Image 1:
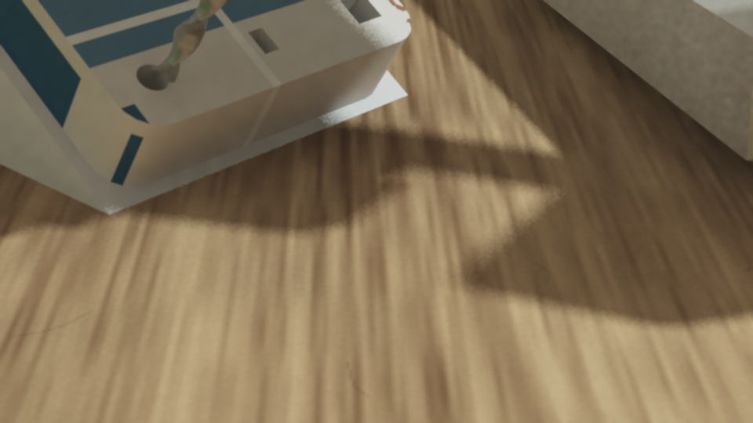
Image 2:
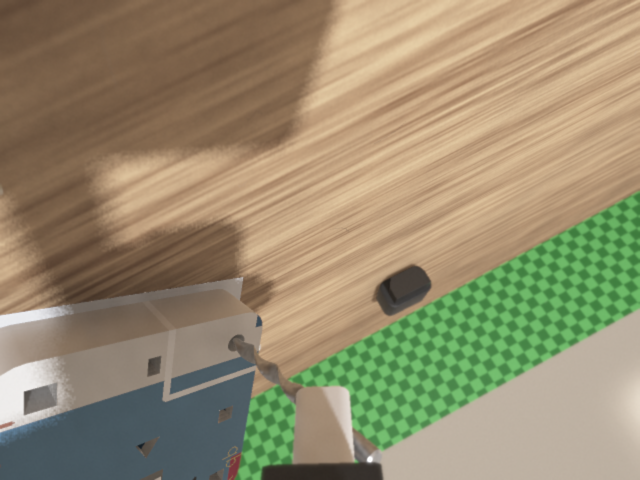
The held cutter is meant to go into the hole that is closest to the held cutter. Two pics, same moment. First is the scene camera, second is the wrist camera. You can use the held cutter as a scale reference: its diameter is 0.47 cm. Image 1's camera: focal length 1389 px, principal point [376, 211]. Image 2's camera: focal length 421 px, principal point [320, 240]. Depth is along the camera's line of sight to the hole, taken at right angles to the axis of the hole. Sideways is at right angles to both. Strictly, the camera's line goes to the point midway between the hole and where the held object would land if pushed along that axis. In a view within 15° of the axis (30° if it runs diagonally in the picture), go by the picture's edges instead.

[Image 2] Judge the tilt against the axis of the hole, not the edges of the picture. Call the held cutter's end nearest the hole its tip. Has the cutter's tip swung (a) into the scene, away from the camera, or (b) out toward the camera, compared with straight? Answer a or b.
a
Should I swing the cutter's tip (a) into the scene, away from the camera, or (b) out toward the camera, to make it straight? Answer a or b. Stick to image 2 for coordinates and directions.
b
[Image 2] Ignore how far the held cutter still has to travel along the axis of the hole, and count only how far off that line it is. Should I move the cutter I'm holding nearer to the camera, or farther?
I should move it farther.
